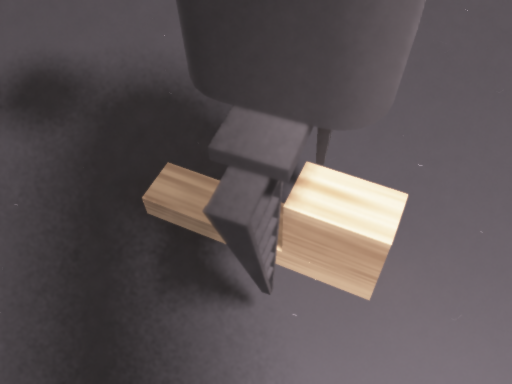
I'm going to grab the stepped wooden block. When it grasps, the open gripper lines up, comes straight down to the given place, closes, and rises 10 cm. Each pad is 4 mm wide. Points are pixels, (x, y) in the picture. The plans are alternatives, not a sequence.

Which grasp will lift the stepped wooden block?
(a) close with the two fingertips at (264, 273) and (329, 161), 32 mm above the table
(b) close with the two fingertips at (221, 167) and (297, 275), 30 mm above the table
(a)
